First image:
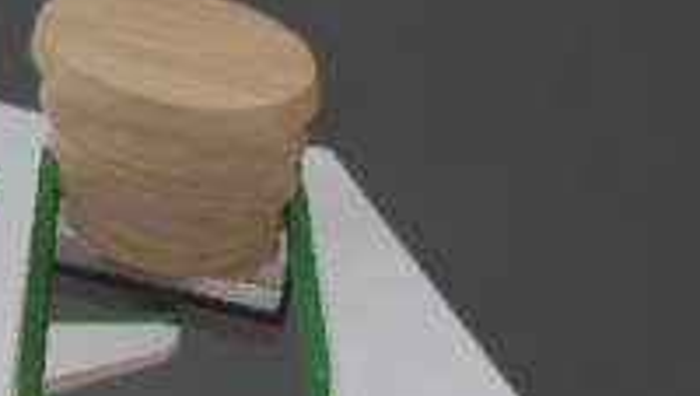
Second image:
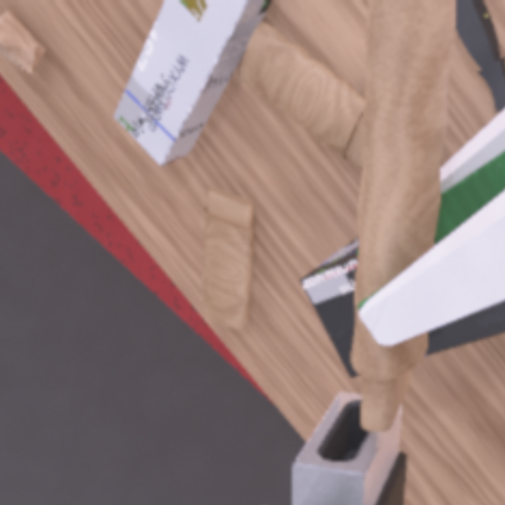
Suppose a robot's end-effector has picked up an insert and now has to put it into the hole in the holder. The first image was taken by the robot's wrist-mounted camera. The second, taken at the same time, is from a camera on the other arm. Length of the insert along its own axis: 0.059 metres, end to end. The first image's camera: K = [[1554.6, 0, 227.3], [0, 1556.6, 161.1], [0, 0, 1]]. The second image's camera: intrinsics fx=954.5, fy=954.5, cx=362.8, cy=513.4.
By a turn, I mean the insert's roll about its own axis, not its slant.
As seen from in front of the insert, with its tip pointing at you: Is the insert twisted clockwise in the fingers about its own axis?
No
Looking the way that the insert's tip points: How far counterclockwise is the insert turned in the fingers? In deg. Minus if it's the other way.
-13
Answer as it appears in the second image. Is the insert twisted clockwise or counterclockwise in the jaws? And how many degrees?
Clockwise, 13°
